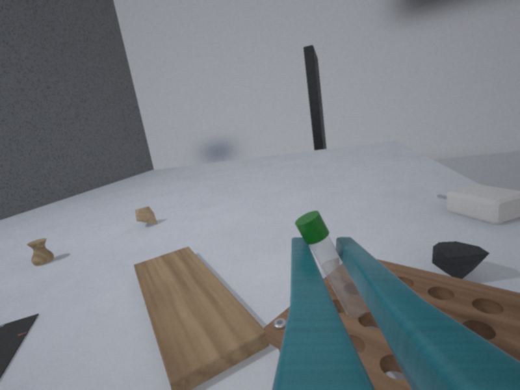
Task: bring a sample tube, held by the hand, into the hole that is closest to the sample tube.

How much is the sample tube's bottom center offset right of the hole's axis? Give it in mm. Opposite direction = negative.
3.5

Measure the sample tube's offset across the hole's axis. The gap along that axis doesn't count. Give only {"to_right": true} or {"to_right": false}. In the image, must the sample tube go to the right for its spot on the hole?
{"to_right": false}

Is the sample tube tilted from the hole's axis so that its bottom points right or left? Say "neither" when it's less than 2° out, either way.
right

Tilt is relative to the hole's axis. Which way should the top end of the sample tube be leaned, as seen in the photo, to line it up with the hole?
Right

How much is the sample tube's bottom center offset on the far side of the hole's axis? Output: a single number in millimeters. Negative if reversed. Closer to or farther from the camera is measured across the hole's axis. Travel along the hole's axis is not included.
1.6

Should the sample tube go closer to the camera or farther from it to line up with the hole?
Closer
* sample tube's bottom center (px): (357, 311)
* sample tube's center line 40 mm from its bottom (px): (311, 225)
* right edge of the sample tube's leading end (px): (366, 308)
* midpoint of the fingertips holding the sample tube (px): (320, 243)
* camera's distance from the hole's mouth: 13.7 cm
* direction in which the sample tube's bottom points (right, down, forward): [0.48, 0.86, 0.18]
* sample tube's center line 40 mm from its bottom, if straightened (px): (349, 214)
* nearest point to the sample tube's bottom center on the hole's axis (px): (347, 313)
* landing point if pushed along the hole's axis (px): (359, 341)
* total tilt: 20.2°
